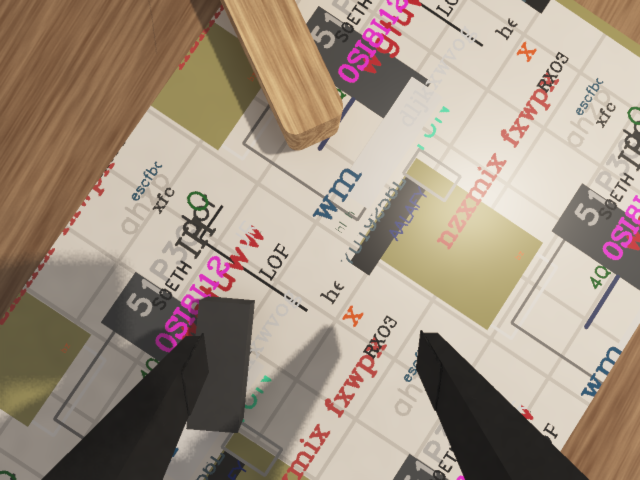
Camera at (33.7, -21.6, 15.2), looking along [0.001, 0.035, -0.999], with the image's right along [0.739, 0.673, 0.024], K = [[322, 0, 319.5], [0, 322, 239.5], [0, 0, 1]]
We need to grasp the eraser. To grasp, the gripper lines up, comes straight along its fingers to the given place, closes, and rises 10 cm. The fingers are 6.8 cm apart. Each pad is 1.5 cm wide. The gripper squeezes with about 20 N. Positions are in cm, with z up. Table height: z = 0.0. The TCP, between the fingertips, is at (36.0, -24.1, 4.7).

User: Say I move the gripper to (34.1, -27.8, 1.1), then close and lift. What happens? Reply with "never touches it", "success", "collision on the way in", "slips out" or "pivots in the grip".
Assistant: success
